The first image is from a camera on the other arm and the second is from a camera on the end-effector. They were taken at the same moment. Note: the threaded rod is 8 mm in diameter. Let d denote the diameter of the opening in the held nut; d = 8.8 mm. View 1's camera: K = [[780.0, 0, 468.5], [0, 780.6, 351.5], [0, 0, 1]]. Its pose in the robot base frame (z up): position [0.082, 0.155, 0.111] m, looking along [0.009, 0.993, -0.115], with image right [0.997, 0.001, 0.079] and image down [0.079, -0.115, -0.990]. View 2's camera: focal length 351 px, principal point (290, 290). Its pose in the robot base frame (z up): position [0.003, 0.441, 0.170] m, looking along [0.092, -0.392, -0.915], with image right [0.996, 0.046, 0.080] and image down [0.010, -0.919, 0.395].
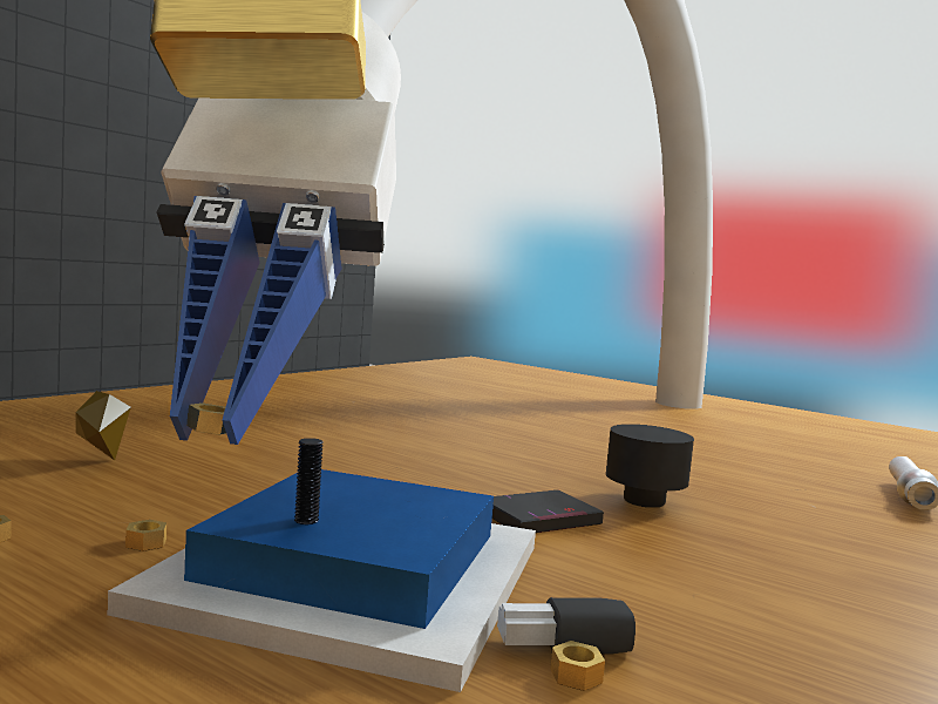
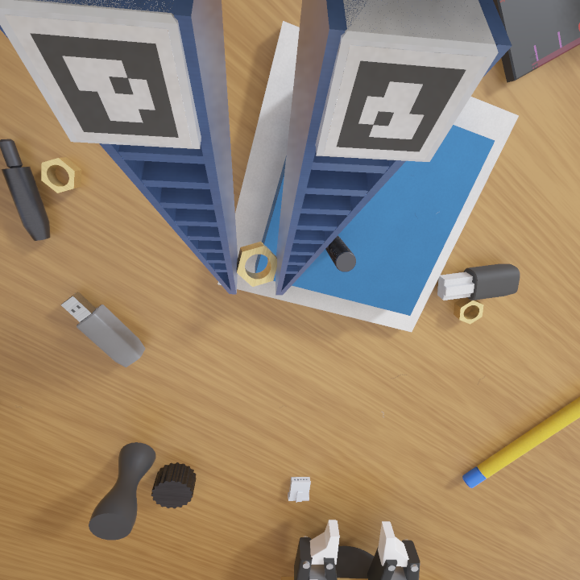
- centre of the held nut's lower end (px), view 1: (209, 429)
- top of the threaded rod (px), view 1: (311, 440)
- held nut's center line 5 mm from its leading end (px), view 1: (212, 414)
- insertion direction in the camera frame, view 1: [-0.08, 0.99, 0.11]
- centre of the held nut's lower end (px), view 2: (255, 261)
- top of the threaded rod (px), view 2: (345, 262)
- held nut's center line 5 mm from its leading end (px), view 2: (257, 265)
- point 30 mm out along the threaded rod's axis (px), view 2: (369, 296)
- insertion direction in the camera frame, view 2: [-0.08, -0.39, 0.92]
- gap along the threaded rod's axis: 1.2 mm
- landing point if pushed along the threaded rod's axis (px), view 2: (255, 260)
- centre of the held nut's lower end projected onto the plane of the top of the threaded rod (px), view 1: (208, 432)

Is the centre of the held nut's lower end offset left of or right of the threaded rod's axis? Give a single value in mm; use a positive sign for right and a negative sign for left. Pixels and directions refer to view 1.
-31.8

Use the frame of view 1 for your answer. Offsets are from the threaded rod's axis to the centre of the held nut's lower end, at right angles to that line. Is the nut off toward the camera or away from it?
away

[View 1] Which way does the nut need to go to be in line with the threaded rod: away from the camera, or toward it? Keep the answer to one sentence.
It needs to go toward the camera.

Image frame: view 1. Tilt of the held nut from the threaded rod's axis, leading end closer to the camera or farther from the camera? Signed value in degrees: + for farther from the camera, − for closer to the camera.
-1

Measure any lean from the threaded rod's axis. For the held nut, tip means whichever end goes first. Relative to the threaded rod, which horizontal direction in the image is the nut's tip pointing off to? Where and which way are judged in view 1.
Left

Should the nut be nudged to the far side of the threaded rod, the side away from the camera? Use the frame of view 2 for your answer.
Yes
